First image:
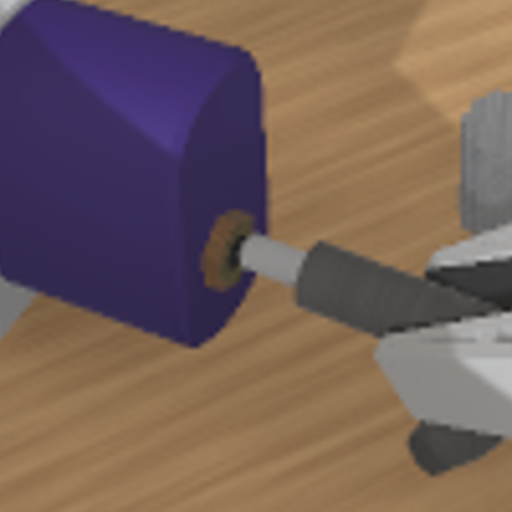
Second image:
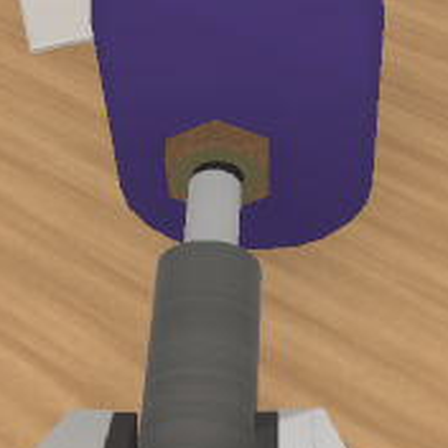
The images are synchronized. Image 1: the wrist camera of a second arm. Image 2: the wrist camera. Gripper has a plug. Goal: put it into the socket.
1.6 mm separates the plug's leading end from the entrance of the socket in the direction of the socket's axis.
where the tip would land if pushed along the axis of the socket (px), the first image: (235, 245)
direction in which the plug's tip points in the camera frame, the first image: [-0.87, -0.29, 0.41]
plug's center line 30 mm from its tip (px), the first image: (427, 319)
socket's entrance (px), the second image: (217, 177)
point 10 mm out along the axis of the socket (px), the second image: (214, 255)
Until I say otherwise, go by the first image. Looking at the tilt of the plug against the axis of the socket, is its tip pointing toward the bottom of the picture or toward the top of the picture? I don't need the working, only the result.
up
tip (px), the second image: (215, 179)
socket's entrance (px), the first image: (236, 252)
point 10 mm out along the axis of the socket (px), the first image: (295, 272)
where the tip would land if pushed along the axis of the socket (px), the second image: (215, 168)
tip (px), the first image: (244, 248)
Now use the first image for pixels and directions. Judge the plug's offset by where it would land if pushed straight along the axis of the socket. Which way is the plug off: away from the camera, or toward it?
toward
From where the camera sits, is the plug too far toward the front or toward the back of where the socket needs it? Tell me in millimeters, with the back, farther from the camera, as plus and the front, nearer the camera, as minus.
-1.3 mm
